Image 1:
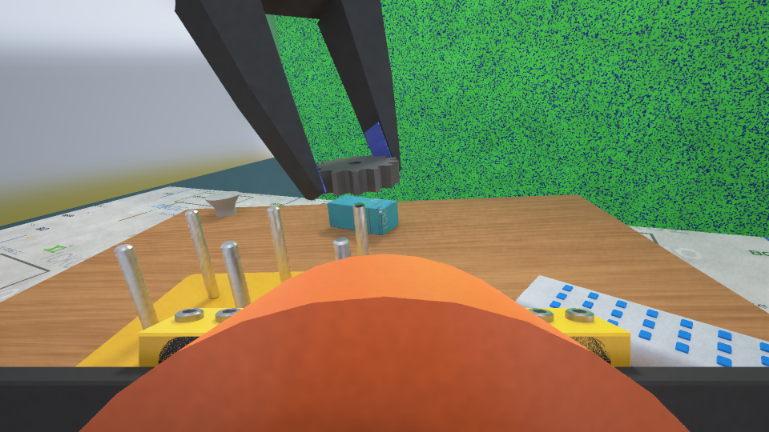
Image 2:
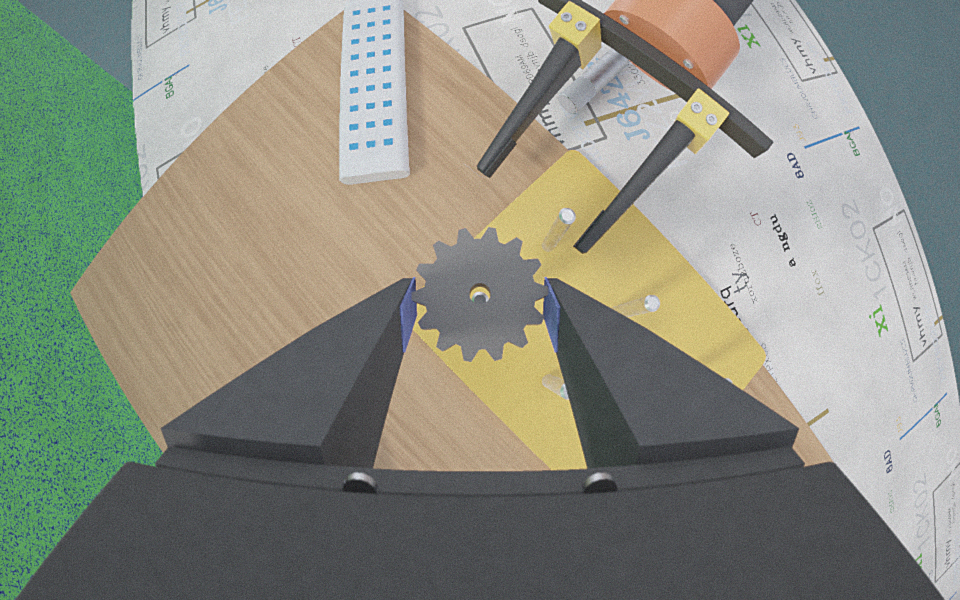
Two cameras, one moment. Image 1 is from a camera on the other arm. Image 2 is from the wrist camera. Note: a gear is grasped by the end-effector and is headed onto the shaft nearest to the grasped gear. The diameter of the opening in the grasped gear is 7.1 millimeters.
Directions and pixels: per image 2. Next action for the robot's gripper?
It's lined up and straight, so slide it straight on.
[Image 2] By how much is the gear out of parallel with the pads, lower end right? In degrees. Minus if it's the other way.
0
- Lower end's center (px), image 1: [356, 183]
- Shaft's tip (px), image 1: [358, 203]
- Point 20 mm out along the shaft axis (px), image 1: [355, 168]
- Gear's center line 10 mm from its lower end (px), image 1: [354, 165]
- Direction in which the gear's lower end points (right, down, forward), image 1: [0.07, 0.94, 0.33]
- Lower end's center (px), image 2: [479, 296]
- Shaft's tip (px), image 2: [480, 300]
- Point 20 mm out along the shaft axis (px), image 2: [479, 294]
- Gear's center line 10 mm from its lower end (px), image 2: [479, 293]
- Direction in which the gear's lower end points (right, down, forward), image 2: [0.00, 0.10, 1.00]
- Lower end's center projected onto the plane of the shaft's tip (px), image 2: [480, 300]
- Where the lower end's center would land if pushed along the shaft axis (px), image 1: [358, 203]
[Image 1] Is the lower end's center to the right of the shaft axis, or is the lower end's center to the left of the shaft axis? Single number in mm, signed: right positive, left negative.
0.1
